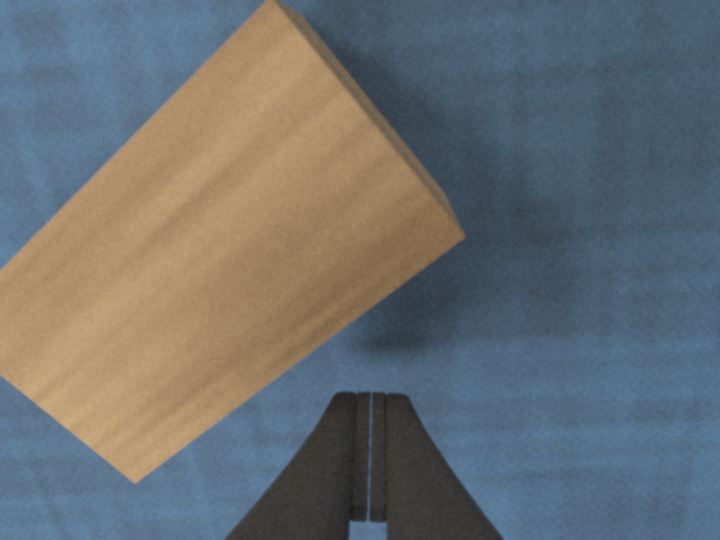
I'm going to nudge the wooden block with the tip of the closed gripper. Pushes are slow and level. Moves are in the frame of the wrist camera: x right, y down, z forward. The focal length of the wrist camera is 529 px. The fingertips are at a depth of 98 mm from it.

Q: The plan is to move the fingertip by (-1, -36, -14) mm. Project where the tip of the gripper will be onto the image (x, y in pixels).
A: (367, 191)

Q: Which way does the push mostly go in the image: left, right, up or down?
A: up

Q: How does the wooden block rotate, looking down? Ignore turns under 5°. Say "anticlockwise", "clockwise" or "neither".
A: anticlockwise
